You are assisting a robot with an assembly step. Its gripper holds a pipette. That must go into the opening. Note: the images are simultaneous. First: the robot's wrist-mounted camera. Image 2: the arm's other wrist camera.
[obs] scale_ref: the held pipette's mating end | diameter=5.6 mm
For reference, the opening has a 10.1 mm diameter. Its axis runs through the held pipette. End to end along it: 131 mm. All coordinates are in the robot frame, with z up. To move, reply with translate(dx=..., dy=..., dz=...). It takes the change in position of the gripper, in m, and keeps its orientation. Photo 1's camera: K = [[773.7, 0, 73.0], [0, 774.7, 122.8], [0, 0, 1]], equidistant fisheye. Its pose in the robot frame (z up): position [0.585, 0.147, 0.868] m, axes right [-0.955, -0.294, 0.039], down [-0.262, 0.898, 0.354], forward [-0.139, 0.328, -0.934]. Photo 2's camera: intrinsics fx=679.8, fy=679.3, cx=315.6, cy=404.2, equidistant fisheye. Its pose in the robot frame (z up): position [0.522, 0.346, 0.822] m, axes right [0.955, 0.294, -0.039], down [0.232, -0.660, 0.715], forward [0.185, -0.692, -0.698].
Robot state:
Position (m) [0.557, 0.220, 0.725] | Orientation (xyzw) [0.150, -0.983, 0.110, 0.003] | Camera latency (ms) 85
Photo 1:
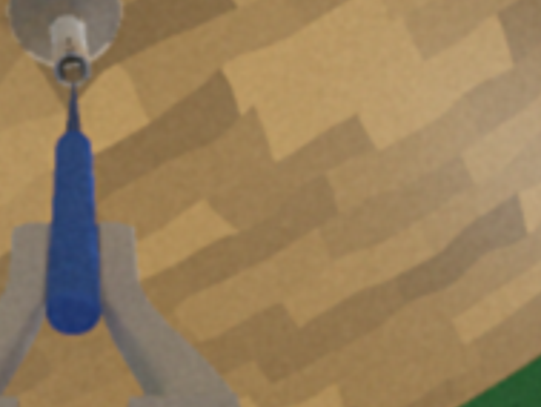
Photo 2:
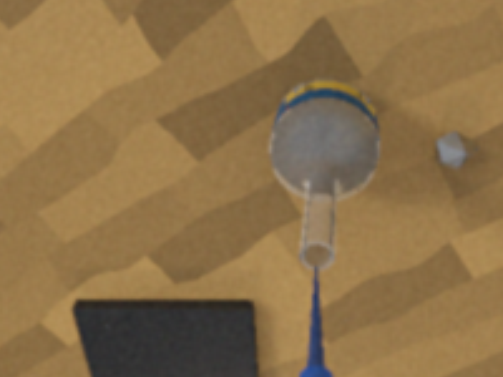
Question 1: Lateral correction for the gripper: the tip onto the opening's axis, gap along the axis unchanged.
translate(dx=0.001, dy=-0.002, dz=0.000)
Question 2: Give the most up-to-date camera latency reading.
85 ms
